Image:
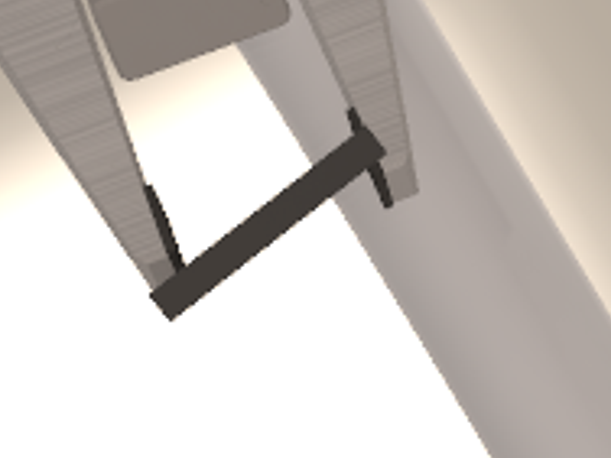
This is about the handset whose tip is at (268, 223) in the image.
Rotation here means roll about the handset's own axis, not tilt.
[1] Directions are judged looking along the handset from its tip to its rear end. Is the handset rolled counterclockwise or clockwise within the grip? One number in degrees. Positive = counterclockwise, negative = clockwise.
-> +17
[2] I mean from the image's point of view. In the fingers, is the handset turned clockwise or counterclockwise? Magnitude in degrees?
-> counterclockwise, 17 degrees
